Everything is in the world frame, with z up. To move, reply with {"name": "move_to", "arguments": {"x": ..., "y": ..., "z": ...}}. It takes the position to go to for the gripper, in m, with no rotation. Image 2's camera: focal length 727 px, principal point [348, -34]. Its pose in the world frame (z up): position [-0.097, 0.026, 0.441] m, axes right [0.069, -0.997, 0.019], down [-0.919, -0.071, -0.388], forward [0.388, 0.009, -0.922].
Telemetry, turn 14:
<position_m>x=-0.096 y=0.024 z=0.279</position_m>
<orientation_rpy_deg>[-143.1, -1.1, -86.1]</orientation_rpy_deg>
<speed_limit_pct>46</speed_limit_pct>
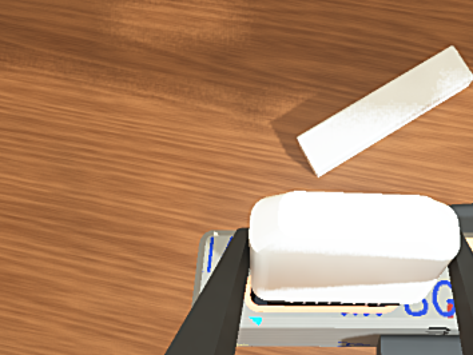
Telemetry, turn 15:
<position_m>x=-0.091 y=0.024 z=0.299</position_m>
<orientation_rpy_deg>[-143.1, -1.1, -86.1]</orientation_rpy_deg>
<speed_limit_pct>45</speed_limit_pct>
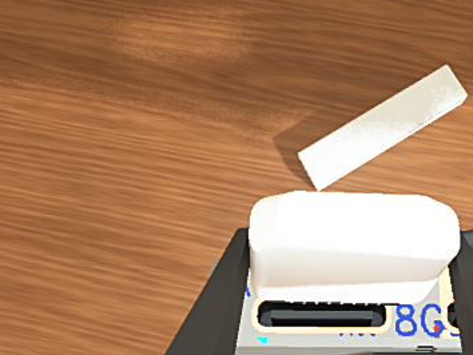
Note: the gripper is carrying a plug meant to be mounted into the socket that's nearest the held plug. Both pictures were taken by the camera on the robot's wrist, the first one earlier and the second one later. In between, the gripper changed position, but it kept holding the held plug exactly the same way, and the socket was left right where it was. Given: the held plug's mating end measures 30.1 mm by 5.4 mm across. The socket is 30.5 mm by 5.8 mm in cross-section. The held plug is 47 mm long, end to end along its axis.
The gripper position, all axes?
x=-0.091 y=0.024 z=0.299

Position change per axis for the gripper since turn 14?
x=0.005 y=0.000 z=0.020

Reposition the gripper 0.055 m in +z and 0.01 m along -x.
{"name": "move_to", "arguments": {"x": -0.101, "y": 0.024, "z": 0.354}}

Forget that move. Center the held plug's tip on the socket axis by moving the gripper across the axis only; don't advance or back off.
{"name": "move_to", "arguments": {"x": -0.091, "y": 0.027, "z": 0.299}}
